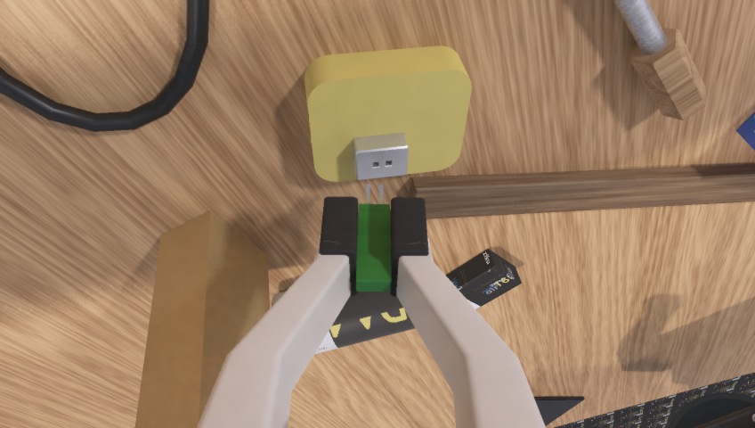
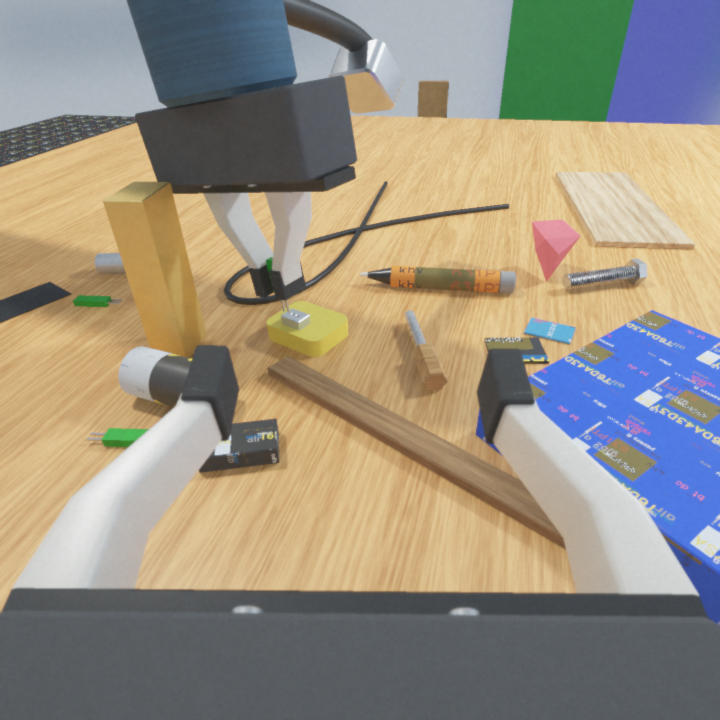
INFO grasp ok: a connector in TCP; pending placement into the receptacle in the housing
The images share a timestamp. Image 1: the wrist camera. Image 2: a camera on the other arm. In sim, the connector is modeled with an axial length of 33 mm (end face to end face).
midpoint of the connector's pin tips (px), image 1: x=374, y=185
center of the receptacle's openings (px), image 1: x=382, y=164
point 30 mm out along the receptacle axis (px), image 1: x=404, y=252
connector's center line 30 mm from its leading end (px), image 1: x=373, y=277
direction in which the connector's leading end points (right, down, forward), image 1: [0.01, -0.75, 0.67]
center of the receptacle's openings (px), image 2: x=295, y=314
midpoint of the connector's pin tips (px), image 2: x=286, y=311
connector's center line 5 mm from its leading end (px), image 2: x=284, y=303
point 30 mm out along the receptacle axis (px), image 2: x=289, y=268
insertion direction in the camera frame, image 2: [0.03, 0.81, 0.58]
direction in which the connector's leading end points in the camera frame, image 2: [0.16, 0.86, 0.49]
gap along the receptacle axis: 0.36 cm
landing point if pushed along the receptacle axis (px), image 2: x=287, y=316
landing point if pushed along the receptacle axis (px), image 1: x=372, y=176
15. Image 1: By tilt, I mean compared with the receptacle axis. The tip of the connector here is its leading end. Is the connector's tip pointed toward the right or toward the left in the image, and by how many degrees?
Toward the right, 10°
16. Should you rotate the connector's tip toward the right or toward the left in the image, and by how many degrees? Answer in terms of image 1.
Toward the left, 10°
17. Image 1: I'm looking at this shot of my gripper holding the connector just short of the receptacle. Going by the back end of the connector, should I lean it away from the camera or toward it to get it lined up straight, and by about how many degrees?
Away from the camera, 2°
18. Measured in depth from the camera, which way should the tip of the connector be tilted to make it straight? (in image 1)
Toward the camera
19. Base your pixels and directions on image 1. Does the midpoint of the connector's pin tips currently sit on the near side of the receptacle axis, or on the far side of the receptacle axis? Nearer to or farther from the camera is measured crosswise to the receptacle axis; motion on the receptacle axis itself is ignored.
far side
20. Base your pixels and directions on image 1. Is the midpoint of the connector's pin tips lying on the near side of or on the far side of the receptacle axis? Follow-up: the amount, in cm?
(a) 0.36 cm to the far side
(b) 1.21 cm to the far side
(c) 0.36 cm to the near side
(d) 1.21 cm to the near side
a
